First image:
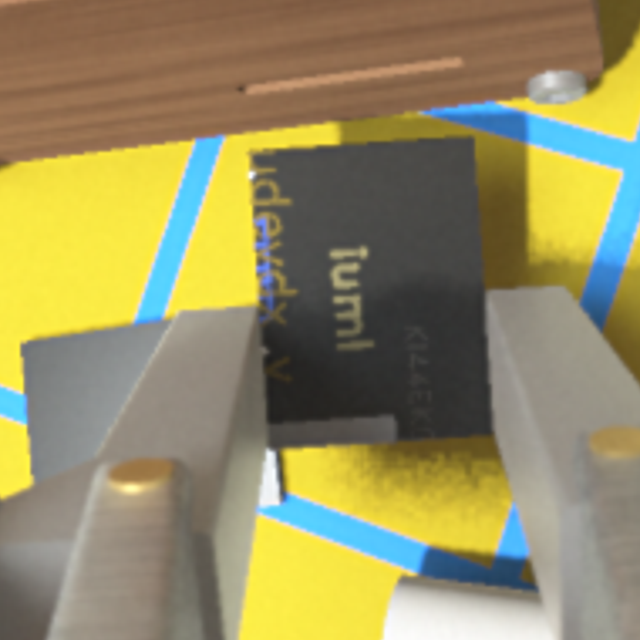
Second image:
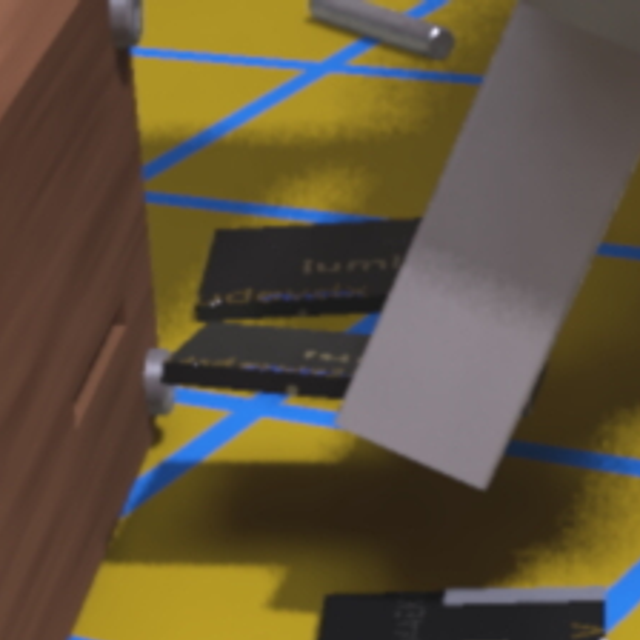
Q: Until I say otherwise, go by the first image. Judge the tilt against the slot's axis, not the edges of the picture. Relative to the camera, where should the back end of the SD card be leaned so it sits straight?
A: Toward the camera
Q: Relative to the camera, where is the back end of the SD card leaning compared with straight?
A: Away from the camera
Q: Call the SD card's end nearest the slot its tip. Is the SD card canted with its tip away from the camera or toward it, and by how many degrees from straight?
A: Tip toward the camera, 6°
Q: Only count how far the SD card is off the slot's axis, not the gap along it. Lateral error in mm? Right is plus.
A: 0.9 mm
